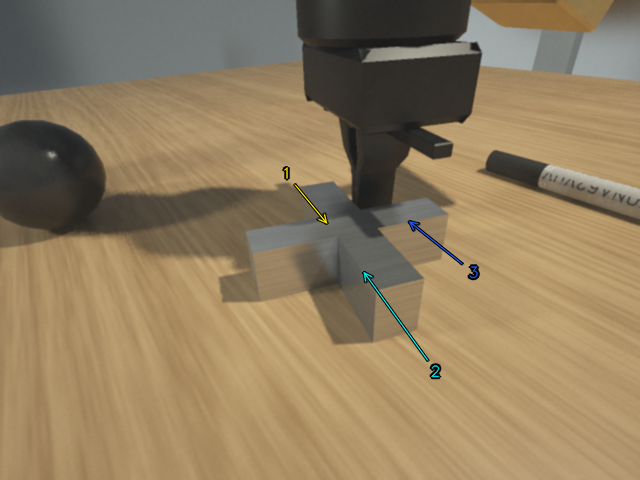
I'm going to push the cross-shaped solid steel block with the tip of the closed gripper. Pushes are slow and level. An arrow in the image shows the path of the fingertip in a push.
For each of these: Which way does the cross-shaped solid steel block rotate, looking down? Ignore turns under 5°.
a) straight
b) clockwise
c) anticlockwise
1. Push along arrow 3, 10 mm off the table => c
